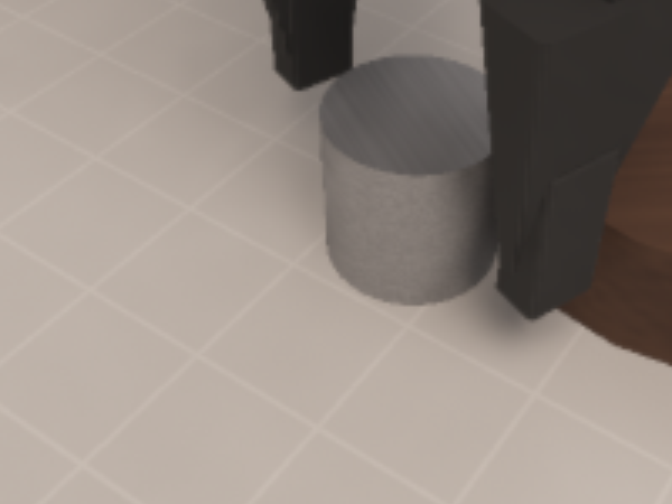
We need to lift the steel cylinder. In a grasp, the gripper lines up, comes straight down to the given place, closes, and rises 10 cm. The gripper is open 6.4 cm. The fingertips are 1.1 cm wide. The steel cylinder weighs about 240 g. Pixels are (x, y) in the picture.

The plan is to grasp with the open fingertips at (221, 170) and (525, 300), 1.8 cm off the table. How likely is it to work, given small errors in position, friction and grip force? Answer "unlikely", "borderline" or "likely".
borderline
